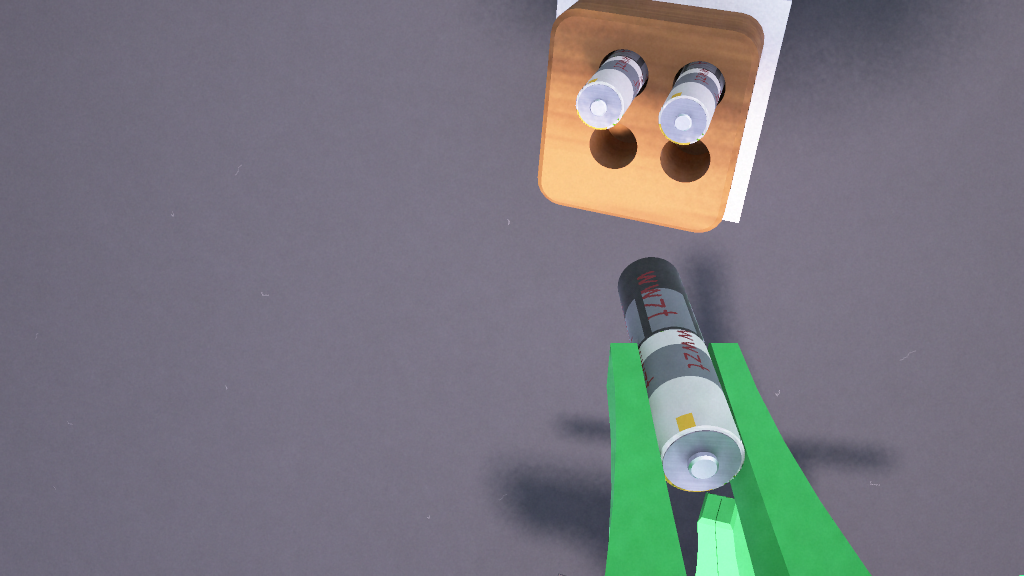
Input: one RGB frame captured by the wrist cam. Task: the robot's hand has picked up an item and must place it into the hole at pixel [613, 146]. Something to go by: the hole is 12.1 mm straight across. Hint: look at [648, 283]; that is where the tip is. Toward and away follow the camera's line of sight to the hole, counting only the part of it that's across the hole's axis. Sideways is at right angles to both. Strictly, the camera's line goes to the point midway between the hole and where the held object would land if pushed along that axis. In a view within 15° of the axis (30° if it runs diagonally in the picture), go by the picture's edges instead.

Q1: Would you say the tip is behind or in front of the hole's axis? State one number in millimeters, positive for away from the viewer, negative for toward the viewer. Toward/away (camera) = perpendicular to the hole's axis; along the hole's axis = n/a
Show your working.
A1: Tip at [648, 283], hole at [613, 146]
Gap along the axis ≈ 70.8 mm
Pushed straight in, it lands at [702, 141]
Its miss has a component of 43.0 px toward the viewer
Scale that way ≈ 3.92 px/mm
Offset = 43.0 / 3.92 = 11.0 mm
Answer: -11.0

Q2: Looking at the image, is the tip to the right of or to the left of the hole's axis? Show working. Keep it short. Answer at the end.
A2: Tip at [648, 283], hole at [613, 146]
Gap along the axis ≈ 70.8 mm
Pushed straight in, it lands at [702, 141]
Its miss has a component of 77.2 px to the right
Scale that way ≈ 4.12 px/mm
Offset = 77.2 / 4.12 = 18.7 mm
Answer: Right

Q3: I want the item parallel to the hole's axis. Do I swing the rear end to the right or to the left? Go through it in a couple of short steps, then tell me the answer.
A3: Tip at [648, 283]
30 mm back along its center line: [681, 391]
If it were straight, that would be at [609, 388]
The difference has a component of 64.5 px to the right
At about 7.41 px/mm, that's 64.5 / 7.41 = 8.7 mm
Its rear end leans asin(8.7 / 30) = 17° that way, so its tip points to the left
Answer: Left

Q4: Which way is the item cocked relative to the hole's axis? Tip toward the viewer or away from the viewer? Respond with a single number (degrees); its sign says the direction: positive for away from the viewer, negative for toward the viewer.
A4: 8

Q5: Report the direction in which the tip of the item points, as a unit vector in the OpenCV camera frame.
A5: [0.00, -0.49, 0.87]
